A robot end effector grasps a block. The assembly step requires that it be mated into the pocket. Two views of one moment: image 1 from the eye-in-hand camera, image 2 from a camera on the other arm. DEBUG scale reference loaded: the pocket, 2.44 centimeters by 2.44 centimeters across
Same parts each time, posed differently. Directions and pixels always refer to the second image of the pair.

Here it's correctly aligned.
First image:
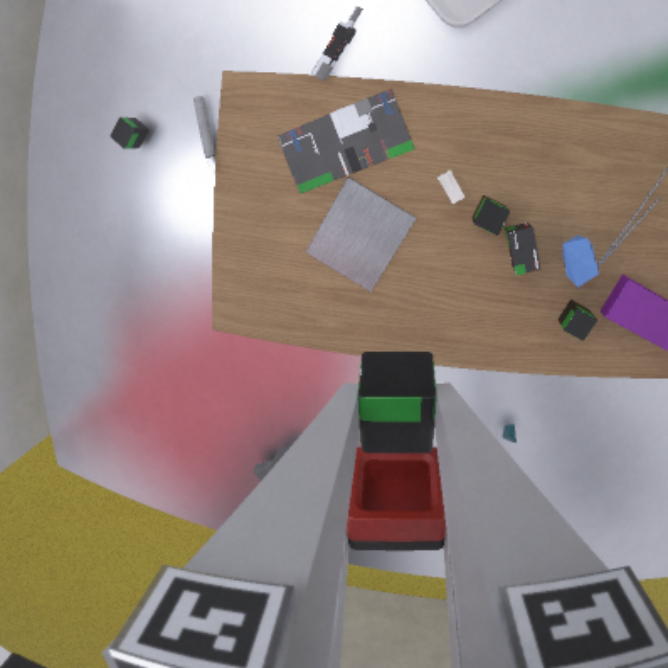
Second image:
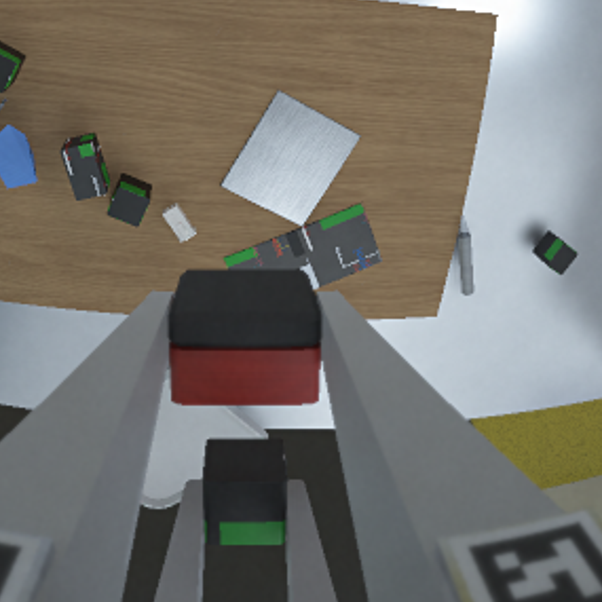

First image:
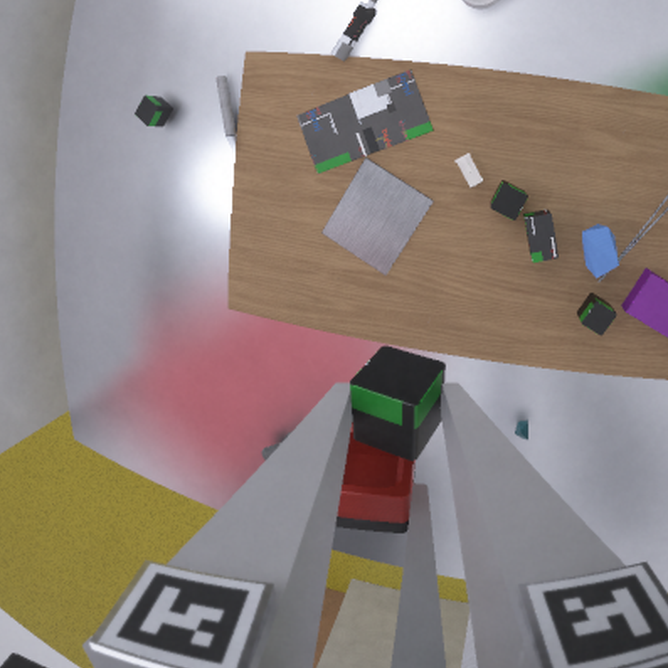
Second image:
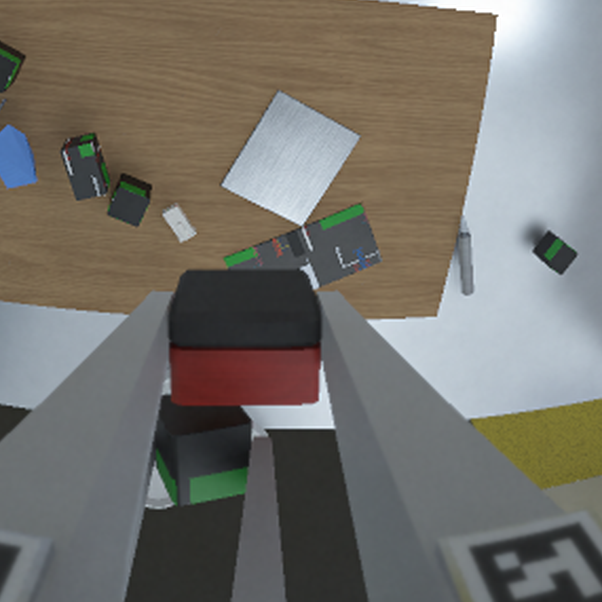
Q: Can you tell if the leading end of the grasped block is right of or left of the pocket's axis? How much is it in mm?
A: left, 12 mm

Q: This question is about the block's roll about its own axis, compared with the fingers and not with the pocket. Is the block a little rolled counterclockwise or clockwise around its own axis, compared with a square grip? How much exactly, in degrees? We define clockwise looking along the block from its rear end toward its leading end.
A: clockwise, 27°

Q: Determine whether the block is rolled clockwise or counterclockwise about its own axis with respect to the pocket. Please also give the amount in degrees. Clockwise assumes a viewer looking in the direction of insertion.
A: clockwise, 21°

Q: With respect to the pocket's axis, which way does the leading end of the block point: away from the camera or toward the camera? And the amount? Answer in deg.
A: 0°

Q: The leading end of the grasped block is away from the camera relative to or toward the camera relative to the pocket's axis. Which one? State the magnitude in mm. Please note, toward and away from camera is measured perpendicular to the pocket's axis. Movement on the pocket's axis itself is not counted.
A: away, 2 mm

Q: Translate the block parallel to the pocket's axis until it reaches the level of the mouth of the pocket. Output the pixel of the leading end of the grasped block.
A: [198, 369]

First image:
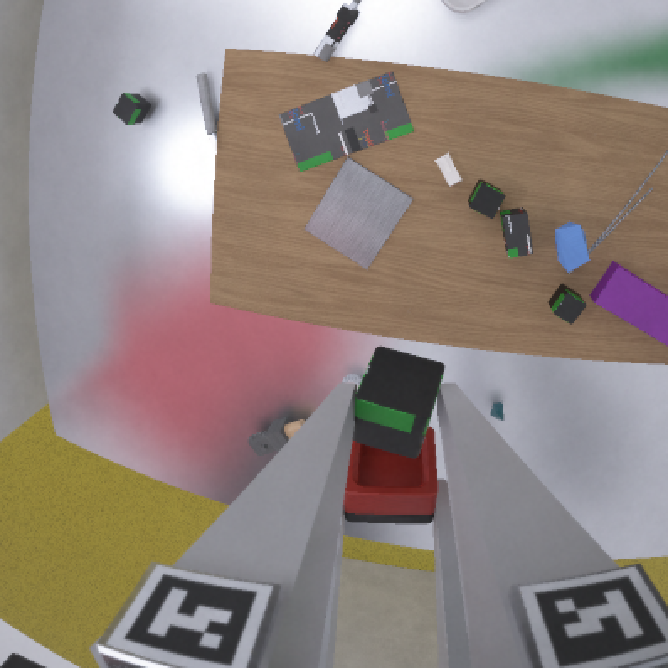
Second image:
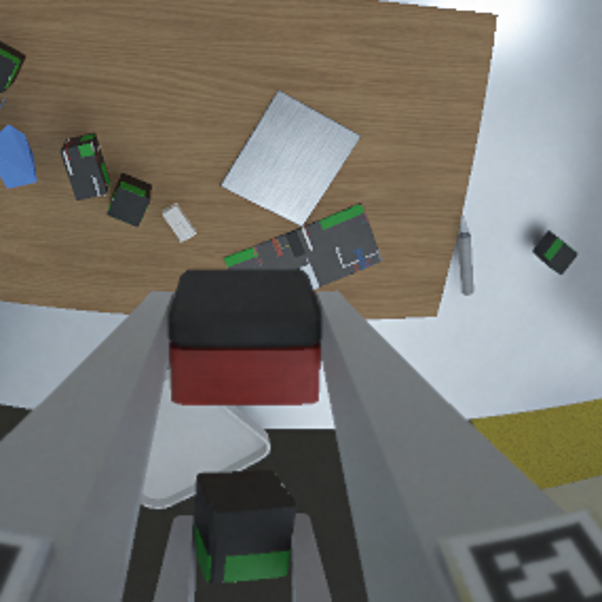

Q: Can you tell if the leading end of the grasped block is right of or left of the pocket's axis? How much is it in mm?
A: 0 mm

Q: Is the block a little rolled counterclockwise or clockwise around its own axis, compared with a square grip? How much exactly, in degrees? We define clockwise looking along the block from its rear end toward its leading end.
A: clockwise, 15°

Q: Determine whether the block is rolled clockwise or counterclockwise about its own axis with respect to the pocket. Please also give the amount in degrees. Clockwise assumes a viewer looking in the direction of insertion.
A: clockwise, 15°

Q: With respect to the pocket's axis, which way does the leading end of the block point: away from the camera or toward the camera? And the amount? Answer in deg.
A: away, 9°

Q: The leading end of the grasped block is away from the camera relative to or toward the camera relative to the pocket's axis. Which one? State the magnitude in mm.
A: toward, 10 mm

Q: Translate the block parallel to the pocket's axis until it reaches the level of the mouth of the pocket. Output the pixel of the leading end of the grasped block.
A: [245, 391]

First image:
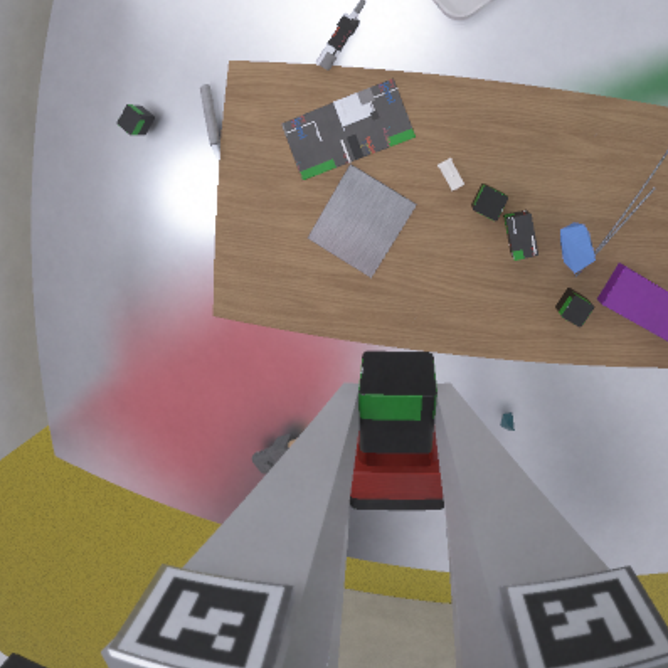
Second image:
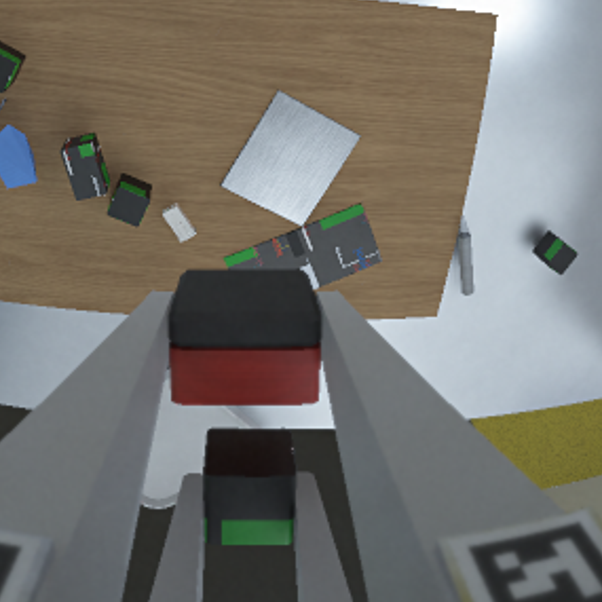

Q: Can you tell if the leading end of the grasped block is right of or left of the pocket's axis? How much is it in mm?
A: right, 1 mm

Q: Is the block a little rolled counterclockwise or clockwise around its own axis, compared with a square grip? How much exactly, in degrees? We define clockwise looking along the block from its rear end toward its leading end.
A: 0°

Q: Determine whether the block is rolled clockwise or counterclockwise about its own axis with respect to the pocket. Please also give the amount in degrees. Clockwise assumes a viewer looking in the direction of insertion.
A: 0°

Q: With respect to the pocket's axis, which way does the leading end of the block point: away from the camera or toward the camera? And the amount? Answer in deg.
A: toward, 1°

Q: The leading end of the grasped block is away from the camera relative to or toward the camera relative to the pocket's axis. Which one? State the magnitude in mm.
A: toward, 12 mm

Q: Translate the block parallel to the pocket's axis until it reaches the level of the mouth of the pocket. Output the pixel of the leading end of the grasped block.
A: [249, 396]

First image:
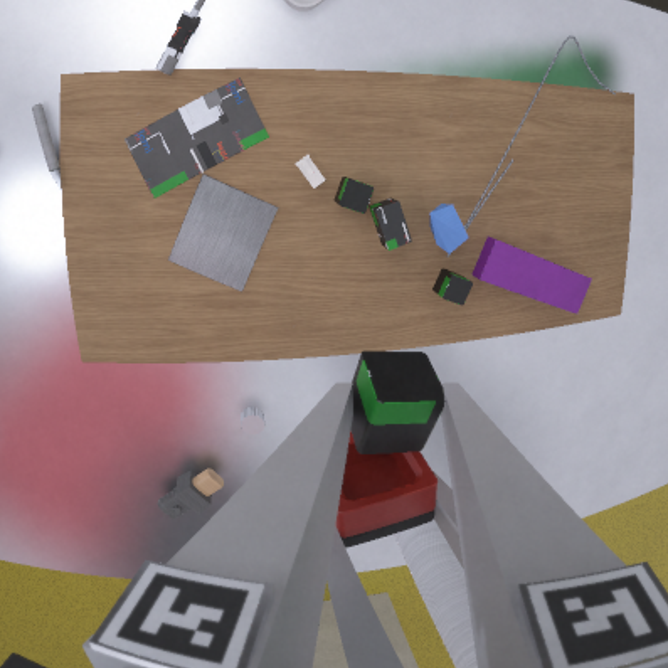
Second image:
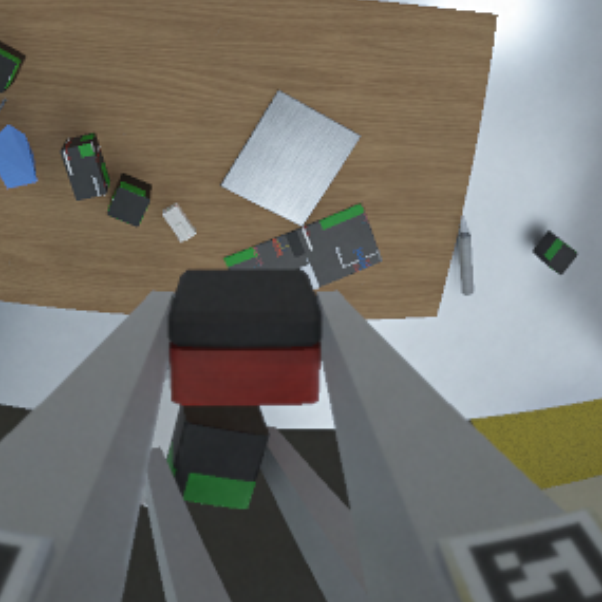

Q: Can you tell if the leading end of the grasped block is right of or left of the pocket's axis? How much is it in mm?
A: left, 5 mm

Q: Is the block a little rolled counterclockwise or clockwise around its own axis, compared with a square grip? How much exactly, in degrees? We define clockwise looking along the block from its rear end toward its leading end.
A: counterclockwise, 16°

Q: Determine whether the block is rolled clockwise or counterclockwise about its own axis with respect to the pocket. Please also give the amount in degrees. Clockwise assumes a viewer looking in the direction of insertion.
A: clockwise, 6°

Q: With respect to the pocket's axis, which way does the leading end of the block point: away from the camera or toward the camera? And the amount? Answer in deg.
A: away, 8°

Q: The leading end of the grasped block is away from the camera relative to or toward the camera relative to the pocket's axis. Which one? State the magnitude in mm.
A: away, 2 mm

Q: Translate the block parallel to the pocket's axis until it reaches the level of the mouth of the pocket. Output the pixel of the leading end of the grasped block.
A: [224, 369]
